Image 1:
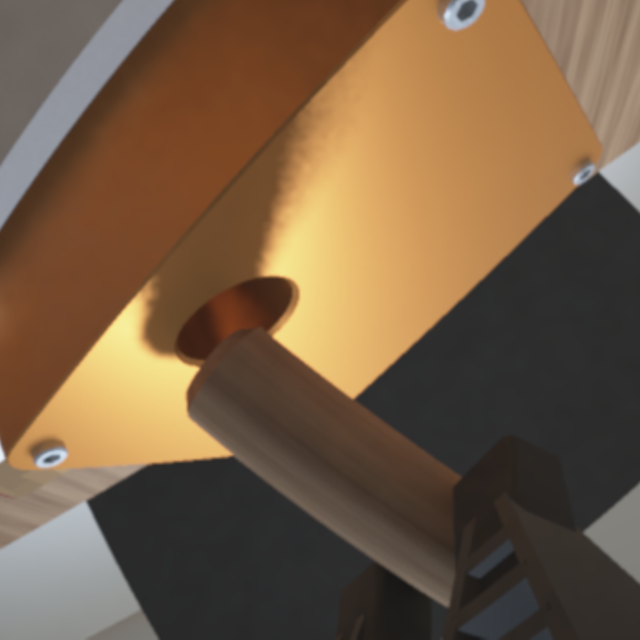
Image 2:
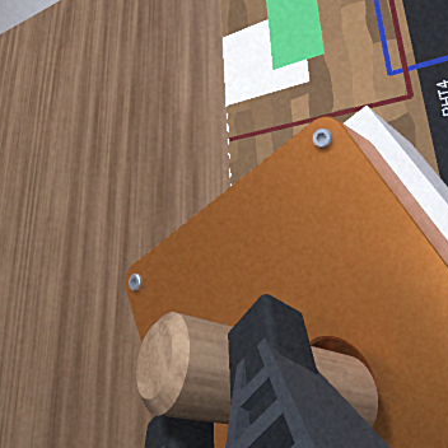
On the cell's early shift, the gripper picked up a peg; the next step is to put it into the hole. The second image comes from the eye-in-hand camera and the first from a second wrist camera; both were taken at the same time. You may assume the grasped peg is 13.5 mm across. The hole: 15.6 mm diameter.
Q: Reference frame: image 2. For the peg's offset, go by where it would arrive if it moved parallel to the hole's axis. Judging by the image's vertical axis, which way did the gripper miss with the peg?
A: Down

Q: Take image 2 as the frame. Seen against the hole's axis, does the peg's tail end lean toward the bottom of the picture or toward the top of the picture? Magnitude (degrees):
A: Up, 15°

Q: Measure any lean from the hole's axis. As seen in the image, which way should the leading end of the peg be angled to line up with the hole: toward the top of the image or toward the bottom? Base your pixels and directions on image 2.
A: top

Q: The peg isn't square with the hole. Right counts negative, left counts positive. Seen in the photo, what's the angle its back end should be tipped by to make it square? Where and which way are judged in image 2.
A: -19°

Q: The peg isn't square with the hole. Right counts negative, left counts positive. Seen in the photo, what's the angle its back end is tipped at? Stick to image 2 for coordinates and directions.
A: 19°
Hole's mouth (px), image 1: [238, 323]
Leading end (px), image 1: [213, 363]
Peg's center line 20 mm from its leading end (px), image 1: [354, 473]
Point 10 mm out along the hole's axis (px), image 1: [281, 391]
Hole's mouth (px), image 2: [334, 381]
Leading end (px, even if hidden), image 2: [353, 396]
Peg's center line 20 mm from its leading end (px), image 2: [276, 381]
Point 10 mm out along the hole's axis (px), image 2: [314, 393]
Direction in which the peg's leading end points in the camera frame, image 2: [0.80, 0.40, 0.44]
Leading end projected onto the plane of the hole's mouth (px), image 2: [358, 392]
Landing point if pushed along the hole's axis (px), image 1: [201, 341]

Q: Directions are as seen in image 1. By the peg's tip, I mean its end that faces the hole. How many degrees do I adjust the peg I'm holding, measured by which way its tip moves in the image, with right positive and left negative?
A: 20°
